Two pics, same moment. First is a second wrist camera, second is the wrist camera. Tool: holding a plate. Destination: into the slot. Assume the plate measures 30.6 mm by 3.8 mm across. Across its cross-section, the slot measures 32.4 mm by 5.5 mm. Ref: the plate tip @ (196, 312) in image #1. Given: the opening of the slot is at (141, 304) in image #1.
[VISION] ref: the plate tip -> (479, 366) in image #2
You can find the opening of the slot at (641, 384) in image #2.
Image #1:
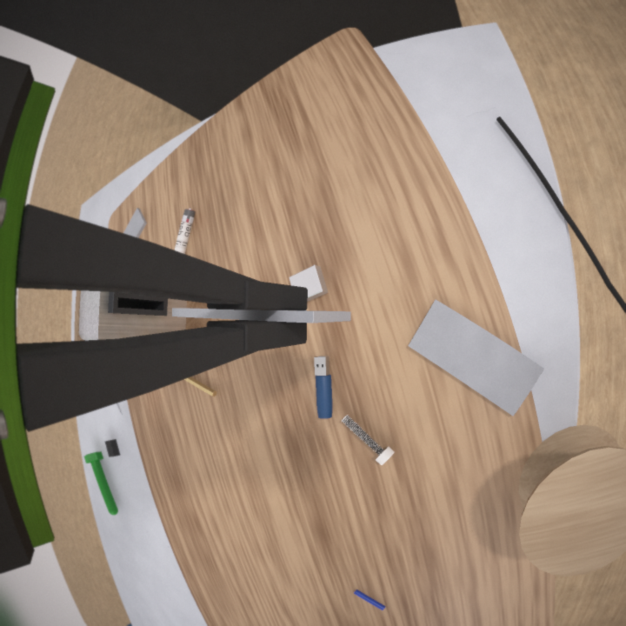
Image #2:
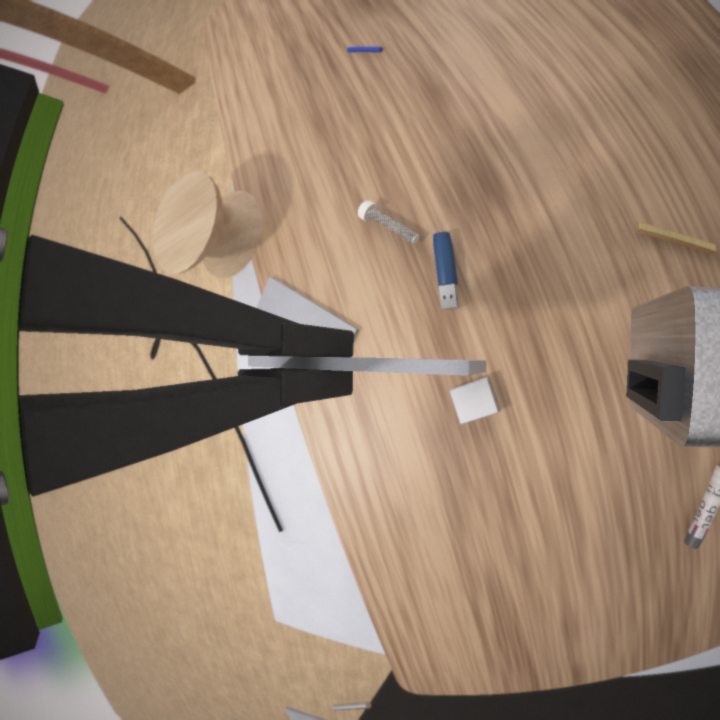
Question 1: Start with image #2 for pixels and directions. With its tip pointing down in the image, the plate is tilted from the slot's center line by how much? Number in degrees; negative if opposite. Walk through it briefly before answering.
Tip at (479, 366)
50 mm back along its center line: (329, 362)
If it were straight, that would be at (328, 362)
The difference has a component of 0.0 px up in the image
At about 2.97 px/mm, that's 0.0 / 2.97 = 0.0 mm
Its back end leans asin(0.0 / 50) = 0° that way
Final answer: 0
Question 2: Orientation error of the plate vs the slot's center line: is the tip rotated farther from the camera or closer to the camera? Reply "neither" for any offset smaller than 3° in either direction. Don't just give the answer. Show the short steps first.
If it were straight, the plate would be seen about 99° from end-on
It's seen about 99° from end-on
Its back end leans 99 - 99 = 0°
Final answer: neither
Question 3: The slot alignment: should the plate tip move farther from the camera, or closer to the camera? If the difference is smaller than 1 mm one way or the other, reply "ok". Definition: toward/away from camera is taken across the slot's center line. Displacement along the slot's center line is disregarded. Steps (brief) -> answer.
Image #2: tip at (479, 366), slot at (641, 384)
Image #1: tip at (196, 312), slot at (141, 304)
Let g be the gap along the axis, d the offset away from image #2's camera, and s the offset downward in image #2
s ≈ -3.7 mm
In image #2 it looks 46.0 mm out along the axis: 0.97 g + 0.26 d = 46.0
In image #1 it looks 26.9 mm out along the axis: 0.52 g + 0.85 d - 0.02 s = 26.9
Solving: g = 46.6 mm, d = 3.0 mm
Final answer: Closer
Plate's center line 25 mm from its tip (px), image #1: (234, 313)
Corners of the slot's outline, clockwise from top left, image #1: (118, 297), (164, 301), (163, 310), (117, 307)
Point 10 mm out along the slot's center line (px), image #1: (150, 304)
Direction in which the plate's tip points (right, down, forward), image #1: [-0.87, -0.02, 0.49]
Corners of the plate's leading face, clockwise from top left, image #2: (469, 360), (486, 360), (486, 371), (468, 375)
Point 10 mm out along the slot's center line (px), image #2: (607, 384)
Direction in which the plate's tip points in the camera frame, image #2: [0.89, 0.02, -0.45]
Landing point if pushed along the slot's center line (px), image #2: (639, 371)
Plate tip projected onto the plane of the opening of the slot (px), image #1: (146, 310)
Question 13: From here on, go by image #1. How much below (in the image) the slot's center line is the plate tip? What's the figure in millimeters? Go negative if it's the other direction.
3.6
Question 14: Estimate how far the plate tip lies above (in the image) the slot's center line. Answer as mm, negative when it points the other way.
-3.6
